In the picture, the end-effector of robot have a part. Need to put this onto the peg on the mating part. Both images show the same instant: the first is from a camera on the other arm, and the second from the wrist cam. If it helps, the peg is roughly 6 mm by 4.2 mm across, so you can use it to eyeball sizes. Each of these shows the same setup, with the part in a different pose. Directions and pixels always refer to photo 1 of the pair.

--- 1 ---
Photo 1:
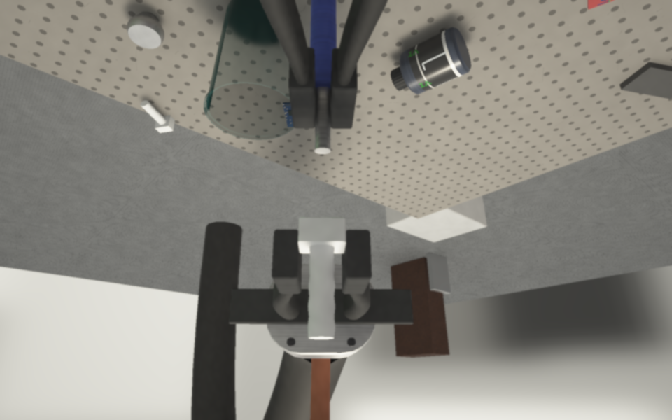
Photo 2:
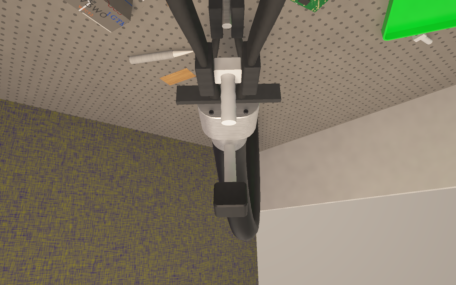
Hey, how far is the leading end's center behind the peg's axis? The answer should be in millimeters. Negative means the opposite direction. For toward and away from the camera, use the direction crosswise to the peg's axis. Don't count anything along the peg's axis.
0.0
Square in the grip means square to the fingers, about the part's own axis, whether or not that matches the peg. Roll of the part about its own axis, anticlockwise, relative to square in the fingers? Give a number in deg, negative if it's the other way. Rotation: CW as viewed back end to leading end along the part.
0
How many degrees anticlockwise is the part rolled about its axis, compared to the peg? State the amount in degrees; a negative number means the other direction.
0
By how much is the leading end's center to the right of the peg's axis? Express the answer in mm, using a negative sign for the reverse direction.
0.0
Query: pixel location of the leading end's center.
(322, 224)
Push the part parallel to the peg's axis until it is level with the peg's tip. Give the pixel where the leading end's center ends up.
(322, 151)

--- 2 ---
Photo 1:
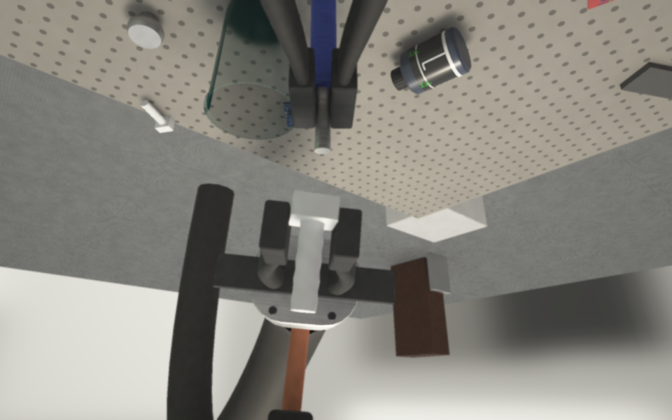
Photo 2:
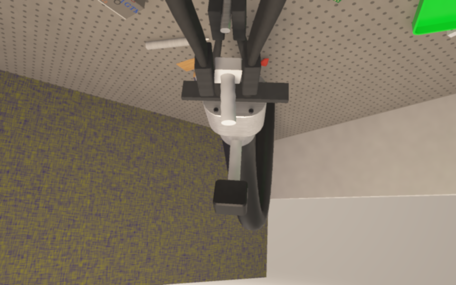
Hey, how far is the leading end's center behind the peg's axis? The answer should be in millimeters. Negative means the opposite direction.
-3.5
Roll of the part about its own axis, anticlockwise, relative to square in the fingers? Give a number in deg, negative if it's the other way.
-5
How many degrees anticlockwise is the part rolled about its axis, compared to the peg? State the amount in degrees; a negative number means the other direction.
-8
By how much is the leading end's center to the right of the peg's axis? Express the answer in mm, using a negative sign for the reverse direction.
-2.6
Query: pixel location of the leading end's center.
(315, 199)
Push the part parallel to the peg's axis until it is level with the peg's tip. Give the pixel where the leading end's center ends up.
(315, 146)

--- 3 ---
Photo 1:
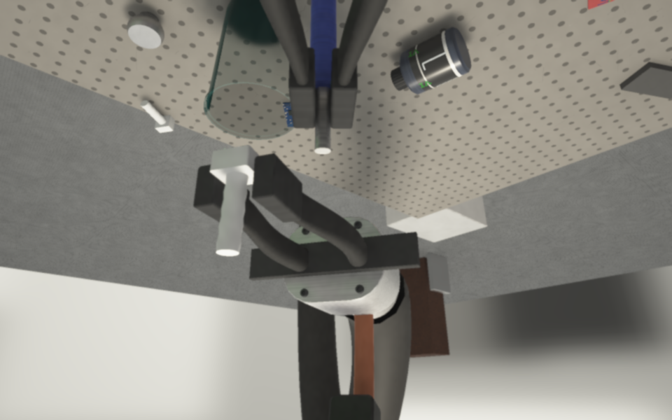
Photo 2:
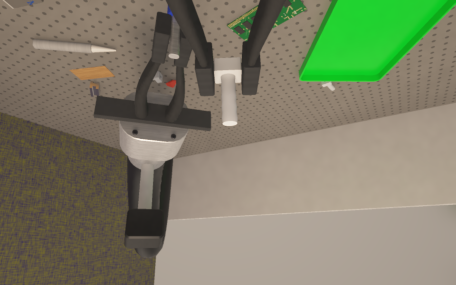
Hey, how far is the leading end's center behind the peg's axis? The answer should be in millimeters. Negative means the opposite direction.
6.8
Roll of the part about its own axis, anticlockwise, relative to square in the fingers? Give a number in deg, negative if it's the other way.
0
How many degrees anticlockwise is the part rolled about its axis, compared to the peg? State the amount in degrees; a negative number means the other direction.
20
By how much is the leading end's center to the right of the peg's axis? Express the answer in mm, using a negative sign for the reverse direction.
-30.6
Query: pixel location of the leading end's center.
(240, 156)
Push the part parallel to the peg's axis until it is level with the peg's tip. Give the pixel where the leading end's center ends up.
(240, 154)

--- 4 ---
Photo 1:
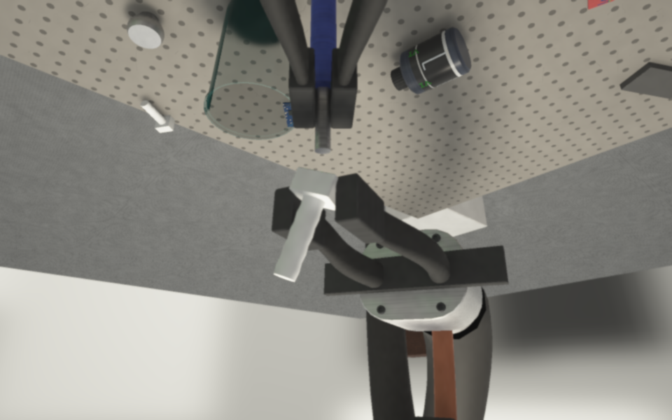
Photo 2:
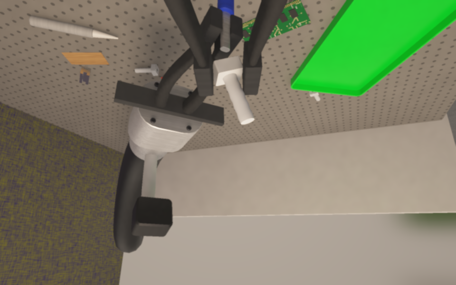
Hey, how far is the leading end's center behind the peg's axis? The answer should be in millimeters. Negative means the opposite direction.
0.0
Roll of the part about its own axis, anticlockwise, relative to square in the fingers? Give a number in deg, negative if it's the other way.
-10
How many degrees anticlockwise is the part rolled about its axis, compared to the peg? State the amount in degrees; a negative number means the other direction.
19
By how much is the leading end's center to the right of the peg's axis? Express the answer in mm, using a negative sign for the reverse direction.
0.0
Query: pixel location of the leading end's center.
(322, 178)
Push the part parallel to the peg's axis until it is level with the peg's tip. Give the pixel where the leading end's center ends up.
(322, 151)

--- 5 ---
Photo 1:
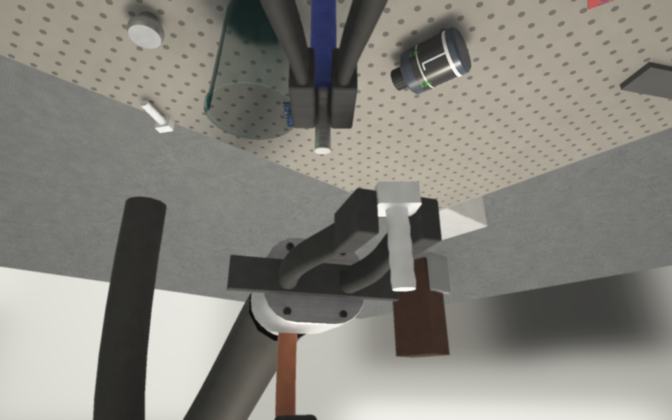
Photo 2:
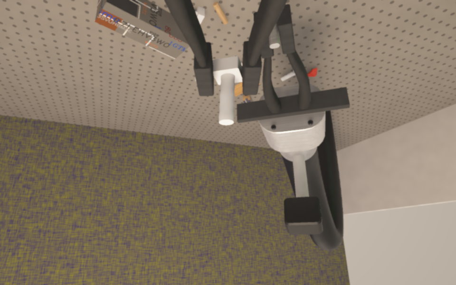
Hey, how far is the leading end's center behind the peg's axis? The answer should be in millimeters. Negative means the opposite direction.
9.5
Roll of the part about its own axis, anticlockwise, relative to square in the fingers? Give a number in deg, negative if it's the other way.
14
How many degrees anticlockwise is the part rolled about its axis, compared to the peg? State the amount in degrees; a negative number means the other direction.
-2
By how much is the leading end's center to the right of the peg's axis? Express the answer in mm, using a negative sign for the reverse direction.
26.5
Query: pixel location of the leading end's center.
(394, 188)
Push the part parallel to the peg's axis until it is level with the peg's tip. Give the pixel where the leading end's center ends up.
(392, 160)

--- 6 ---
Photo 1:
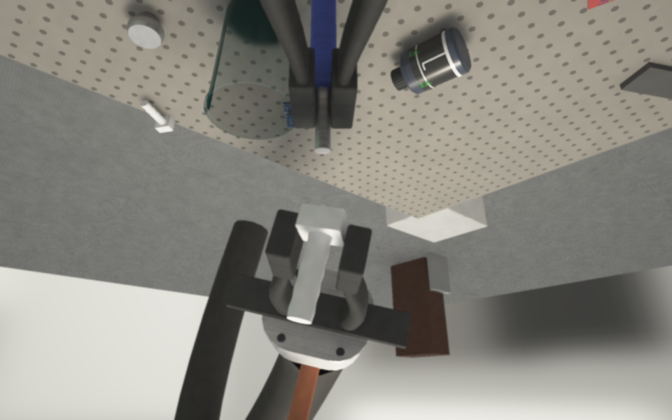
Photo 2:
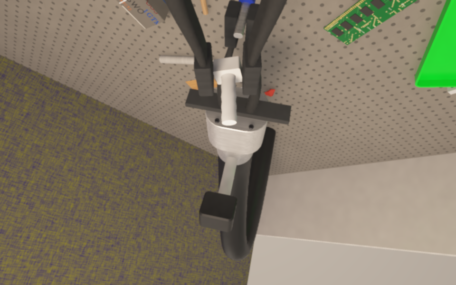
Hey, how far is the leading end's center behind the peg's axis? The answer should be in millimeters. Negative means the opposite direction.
1.4
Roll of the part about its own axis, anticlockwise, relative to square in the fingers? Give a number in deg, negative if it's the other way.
10
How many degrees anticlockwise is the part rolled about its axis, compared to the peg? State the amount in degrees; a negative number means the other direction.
10
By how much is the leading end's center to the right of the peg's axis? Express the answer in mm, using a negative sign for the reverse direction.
1.3
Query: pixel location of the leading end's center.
(326, 214)
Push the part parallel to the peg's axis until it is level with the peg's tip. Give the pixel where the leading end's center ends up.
(326, 152)
